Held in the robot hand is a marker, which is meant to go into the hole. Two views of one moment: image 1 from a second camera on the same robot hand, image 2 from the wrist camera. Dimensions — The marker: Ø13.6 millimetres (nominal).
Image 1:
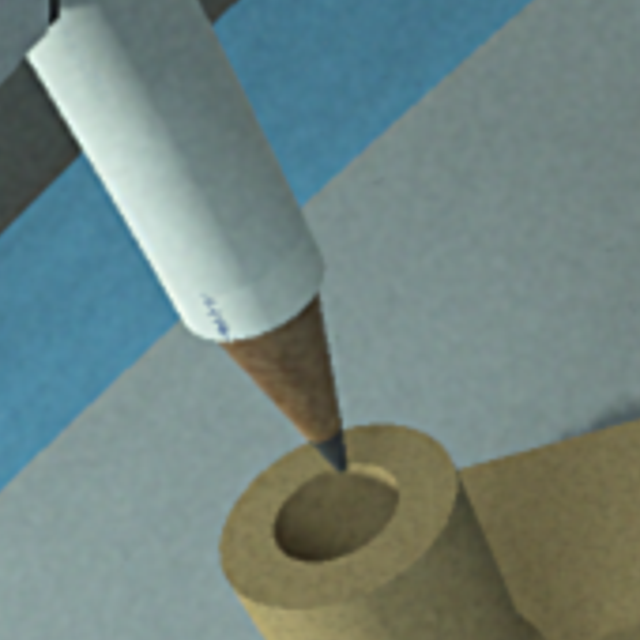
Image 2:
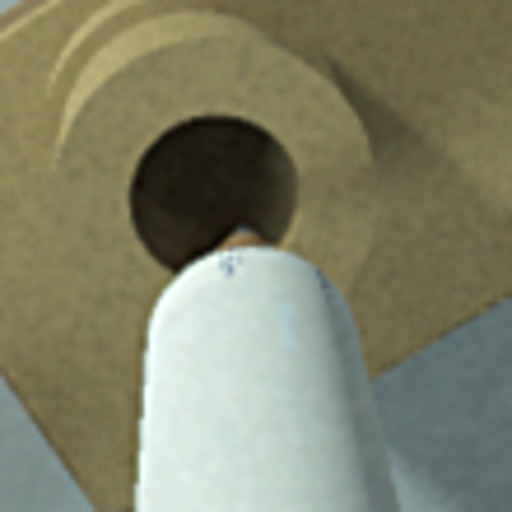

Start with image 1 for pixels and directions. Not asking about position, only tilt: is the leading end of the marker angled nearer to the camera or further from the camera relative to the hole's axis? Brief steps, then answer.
Leading end at [342, 467]
50 mm back along its center line: [130, 57]
If it were straight, that would be at [103, 44]
The difference has a component of 21.2 px nearer to the camera
At about 3.77 px/mm, that's 21.2 / 3.77 = 5.6 mm
Its tail end leans asin(5.6 / 50) = 6° that way, so its leading end points further from the camera
=> further
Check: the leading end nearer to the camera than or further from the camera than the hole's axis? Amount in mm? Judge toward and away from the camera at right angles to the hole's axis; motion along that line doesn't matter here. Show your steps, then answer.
Leading end at [342, 467], hole at [335, 511]
Gap along the axis ≈ 4.9 mm
Pushed straight in, it lands at [359, 501]
Its miss has a component of 2.5 px nearer to the camera
Scale that way ≈ 6.09 px/mm
Offset = 2.5 / 6.09 = 0.4 mm
=> 0.4 mm nearer
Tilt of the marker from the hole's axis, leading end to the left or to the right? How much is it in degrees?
1° left
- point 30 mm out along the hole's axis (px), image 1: [209, 285]
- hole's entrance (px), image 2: [215, 199]
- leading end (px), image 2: [243, 236]
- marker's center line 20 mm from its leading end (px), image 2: [250, 322]
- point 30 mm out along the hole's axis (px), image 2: [246, 280]
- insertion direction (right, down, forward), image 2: [-0.05, -0.38, 0.92]
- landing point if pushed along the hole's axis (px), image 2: [238, 224]
